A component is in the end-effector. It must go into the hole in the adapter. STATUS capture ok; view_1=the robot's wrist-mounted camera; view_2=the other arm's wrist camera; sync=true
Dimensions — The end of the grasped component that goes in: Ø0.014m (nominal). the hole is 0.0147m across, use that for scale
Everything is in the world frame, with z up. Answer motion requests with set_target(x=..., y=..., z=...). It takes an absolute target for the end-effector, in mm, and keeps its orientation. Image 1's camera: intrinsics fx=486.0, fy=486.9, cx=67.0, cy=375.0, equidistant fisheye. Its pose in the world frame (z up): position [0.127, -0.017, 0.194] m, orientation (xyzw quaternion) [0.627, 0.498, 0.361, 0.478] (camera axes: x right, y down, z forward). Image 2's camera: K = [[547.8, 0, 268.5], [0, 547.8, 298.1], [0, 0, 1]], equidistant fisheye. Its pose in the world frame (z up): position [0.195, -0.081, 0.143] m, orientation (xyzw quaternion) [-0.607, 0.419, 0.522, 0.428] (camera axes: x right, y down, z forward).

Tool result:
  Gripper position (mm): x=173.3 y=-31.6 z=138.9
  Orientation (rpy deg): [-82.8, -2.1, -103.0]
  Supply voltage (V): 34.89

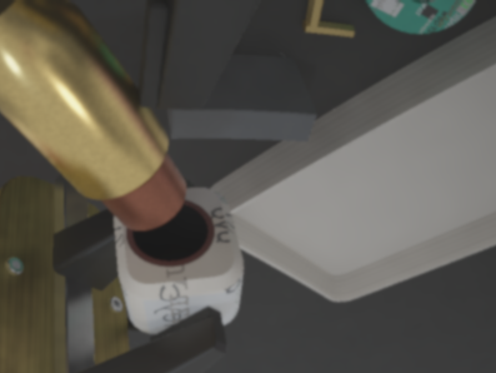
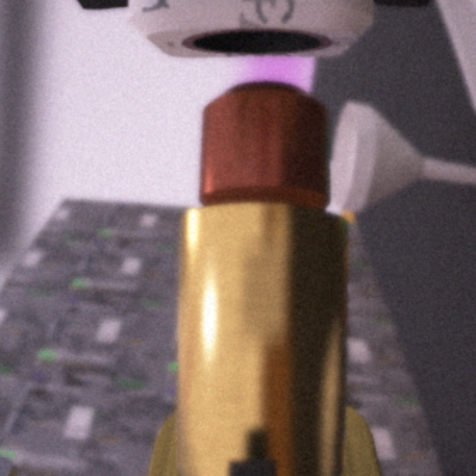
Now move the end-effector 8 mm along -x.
set_target(x=165.3, y=-31.6, z=138.9)
